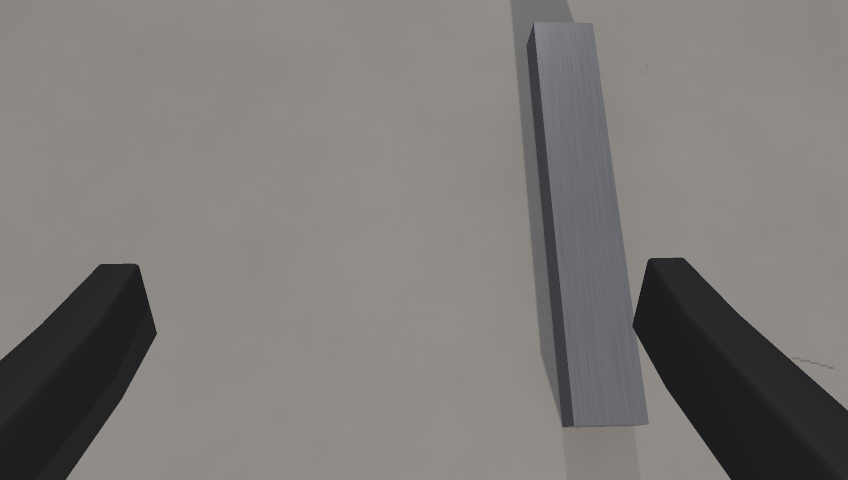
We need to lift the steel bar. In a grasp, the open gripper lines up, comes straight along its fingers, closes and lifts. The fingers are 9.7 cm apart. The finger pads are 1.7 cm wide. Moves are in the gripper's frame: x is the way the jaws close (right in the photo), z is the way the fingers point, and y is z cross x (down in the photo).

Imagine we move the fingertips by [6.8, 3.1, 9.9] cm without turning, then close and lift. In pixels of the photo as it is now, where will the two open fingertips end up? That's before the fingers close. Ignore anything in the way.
[450, 207] and [708, 205]

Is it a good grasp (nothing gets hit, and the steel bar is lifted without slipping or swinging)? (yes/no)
yes

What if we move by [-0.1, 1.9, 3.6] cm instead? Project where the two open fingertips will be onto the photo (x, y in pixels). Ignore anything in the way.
[209, 278] and [576, 274]

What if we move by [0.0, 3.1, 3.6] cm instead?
[219, 316] and [572, 311]
